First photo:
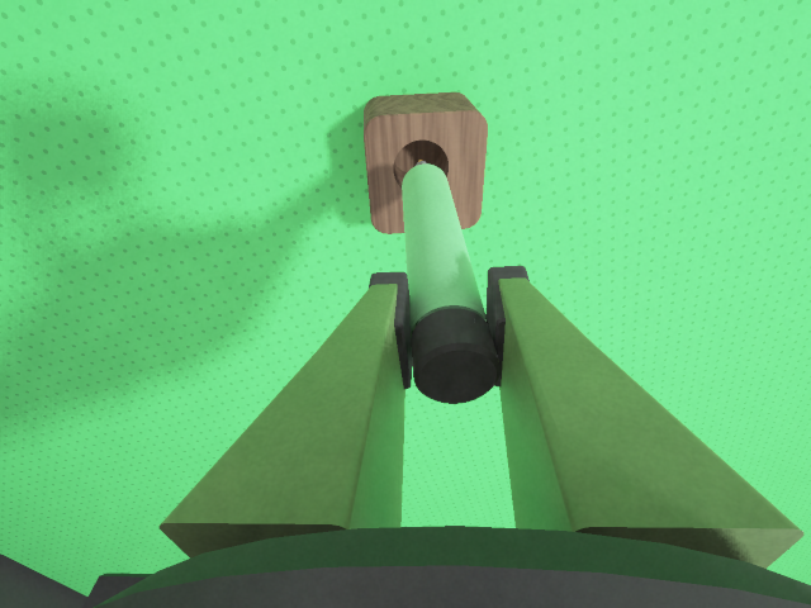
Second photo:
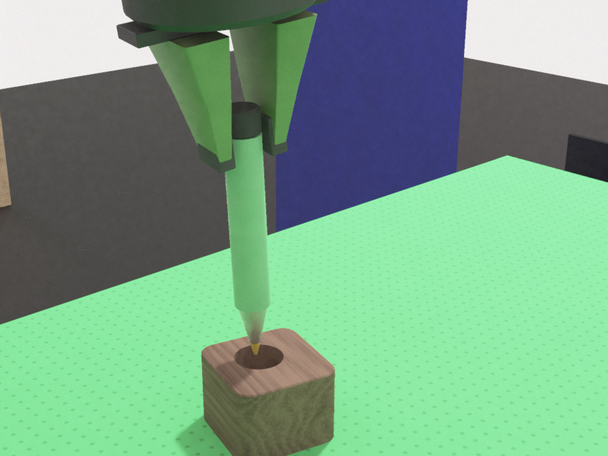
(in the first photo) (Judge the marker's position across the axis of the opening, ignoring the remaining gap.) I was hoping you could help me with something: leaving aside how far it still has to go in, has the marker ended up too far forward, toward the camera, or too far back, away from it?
forward
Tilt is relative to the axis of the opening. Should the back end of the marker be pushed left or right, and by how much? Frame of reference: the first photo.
Right, 2.7°
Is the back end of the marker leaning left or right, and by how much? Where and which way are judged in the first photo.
Left, 2.7°
